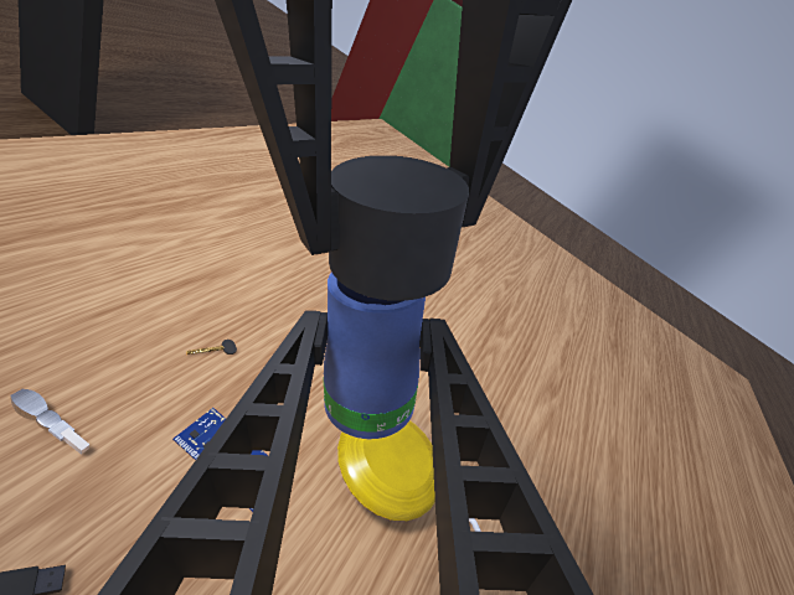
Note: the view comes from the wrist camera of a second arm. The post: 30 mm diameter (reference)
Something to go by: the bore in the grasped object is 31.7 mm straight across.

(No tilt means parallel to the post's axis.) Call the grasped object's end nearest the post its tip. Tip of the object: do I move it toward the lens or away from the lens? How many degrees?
Toward the lens, 2°
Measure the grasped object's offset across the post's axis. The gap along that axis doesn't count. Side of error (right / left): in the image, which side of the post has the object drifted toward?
Right
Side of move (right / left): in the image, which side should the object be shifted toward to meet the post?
Left
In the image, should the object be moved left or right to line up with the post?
Left
